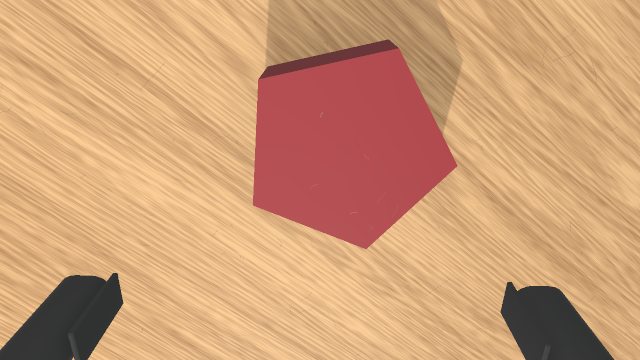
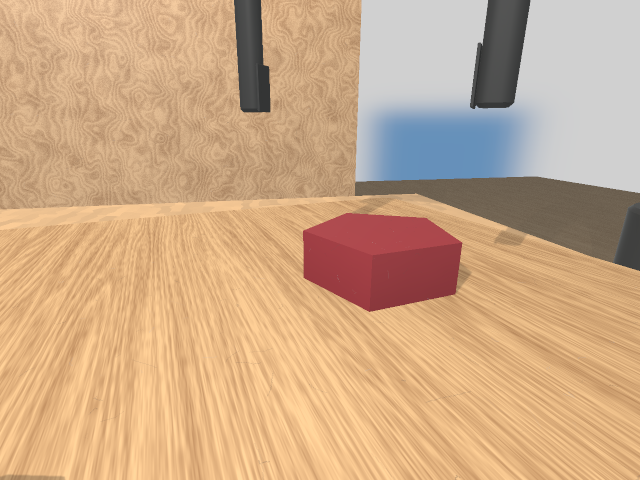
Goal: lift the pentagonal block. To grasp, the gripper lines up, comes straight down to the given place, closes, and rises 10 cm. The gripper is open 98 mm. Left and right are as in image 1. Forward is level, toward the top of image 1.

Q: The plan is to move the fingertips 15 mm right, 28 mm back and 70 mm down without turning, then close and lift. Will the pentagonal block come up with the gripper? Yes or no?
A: No

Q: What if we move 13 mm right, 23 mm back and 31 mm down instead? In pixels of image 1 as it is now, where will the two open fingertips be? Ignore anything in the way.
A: (209, 286) and (498, 293)

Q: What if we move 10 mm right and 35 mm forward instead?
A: (136, 159) and (573, 168)
